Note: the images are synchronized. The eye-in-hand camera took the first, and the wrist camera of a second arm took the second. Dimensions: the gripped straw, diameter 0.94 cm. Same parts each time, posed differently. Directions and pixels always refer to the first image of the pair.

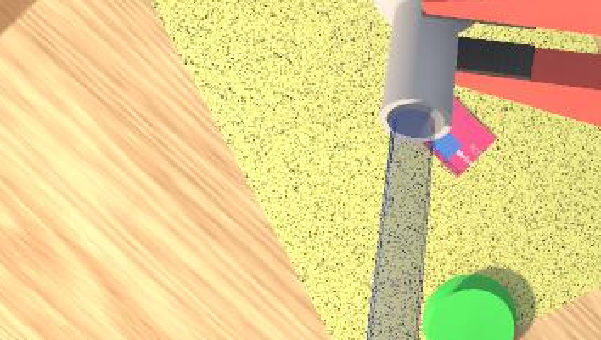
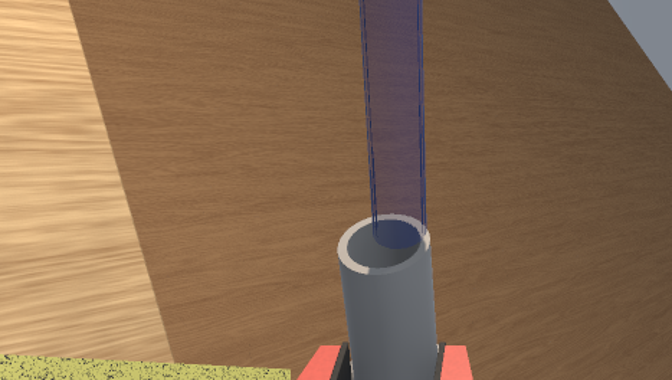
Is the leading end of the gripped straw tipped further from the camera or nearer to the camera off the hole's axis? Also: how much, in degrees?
Further, 2°
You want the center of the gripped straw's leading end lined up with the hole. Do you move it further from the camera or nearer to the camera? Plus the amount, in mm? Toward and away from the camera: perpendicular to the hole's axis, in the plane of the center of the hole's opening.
Further, 2.9 mm

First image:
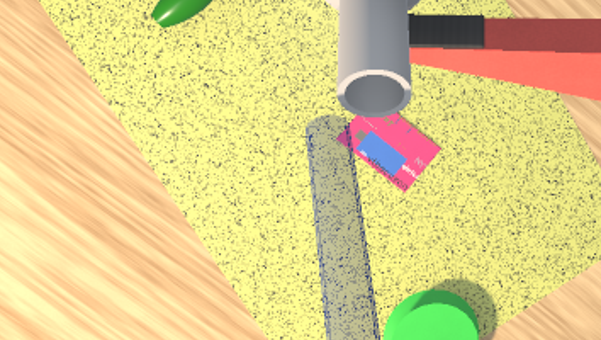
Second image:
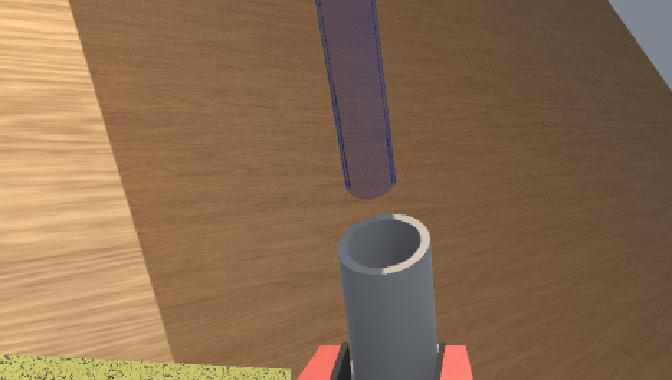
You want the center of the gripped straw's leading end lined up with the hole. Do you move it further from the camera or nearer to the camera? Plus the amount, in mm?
Nearer, 4.9 mm
